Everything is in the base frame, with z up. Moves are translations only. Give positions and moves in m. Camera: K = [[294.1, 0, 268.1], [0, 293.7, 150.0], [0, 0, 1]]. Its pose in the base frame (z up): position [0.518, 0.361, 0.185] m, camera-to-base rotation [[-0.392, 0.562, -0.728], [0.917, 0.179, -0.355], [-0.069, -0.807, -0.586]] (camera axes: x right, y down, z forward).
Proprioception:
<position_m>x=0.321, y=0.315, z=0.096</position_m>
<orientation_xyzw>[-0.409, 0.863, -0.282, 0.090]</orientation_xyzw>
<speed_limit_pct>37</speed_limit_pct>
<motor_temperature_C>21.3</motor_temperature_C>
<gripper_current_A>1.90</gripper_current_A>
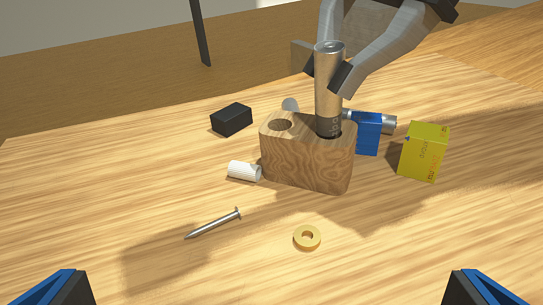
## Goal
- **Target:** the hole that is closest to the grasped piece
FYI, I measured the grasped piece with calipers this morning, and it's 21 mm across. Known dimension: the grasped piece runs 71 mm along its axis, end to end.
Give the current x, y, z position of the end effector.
x=0.321, y=0.315, z=0.096
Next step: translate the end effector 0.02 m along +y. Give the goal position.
x=0.321, y=0.335, z=0.096
